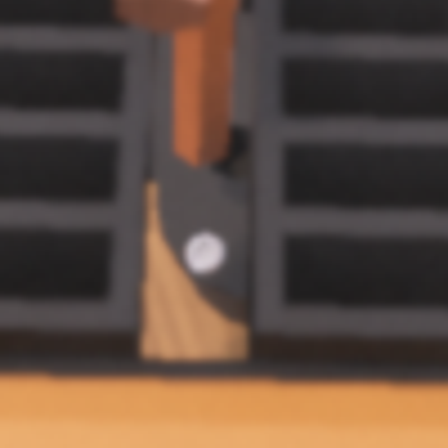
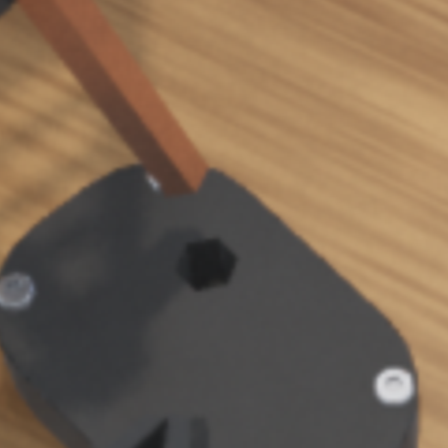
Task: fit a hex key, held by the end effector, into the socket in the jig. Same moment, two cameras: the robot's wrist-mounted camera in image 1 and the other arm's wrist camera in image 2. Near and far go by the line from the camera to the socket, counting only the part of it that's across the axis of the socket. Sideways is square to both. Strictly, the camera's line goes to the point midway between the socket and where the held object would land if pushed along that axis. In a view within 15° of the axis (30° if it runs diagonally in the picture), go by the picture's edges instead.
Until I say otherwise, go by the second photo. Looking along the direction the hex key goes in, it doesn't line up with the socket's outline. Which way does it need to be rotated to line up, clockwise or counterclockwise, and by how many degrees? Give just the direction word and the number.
counterclockwise 10

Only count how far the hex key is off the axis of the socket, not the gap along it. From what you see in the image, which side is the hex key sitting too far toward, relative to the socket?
The left

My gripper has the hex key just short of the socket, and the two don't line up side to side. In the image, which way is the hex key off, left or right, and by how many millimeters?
Left, 0.7 mm

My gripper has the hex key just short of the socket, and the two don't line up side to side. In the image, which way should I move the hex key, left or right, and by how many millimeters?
Right, 0.7 mm

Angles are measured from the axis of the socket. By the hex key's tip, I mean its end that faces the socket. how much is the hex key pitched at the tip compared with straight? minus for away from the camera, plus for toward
-6°

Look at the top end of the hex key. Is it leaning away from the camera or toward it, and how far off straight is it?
Toward the camera, 6 degrees

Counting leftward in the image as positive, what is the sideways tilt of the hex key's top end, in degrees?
12°

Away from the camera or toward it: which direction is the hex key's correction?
Toward the camera.
